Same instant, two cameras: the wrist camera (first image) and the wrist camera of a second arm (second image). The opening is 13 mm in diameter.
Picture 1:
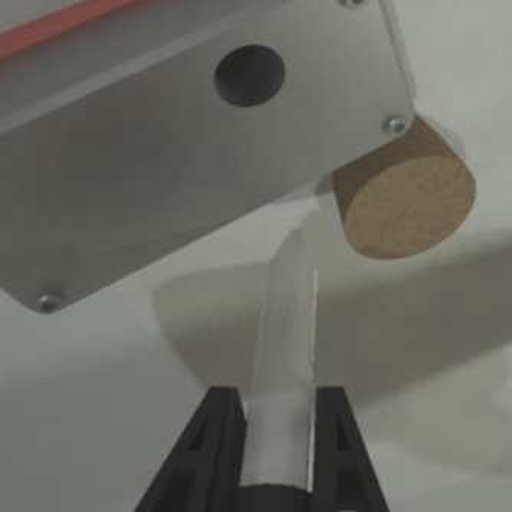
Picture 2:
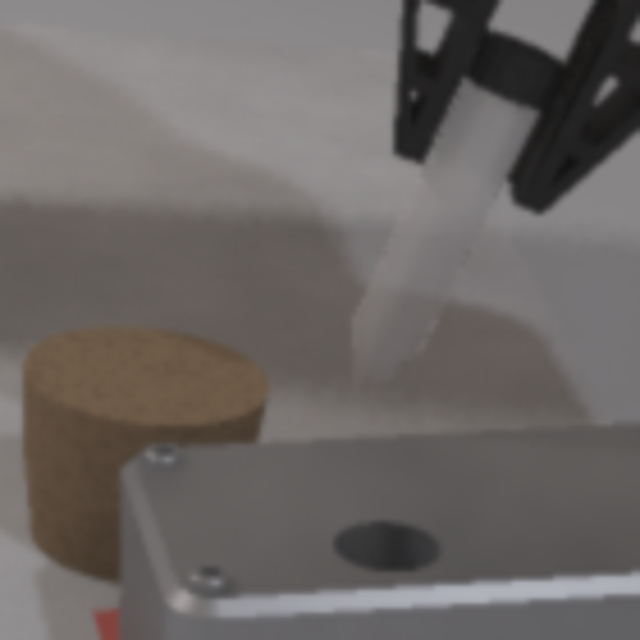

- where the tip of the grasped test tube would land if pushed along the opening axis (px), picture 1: [291, 221]
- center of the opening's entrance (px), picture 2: [387, 546]
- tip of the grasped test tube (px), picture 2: [362, 389]
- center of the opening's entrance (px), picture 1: [250, 76]
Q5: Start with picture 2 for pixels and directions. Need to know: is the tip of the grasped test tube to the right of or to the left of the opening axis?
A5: left
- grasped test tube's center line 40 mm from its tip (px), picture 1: [275, 460]
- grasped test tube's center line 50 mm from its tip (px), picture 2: [523, 51]
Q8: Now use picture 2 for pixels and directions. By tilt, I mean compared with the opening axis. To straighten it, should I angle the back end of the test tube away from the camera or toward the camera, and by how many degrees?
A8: Toward the camera, 5 degrees
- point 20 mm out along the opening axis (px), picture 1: [278, 144]
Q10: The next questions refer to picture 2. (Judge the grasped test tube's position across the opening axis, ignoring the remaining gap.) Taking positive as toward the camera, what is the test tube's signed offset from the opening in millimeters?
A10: -38.8 mm
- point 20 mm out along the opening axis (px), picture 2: [397, 396]
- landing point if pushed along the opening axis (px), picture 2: [360, 411]
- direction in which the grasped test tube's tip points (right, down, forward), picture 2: [-0.35, 0.86, 0.37]
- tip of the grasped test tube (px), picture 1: [295, 232]
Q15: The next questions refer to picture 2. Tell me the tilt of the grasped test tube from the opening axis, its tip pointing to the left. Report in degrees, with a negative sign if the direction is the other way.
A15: 21
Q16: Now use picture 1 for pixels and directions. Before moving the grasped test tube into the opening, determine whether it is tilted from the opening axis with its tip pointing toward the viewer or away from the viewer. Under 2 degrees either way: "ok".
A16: ok
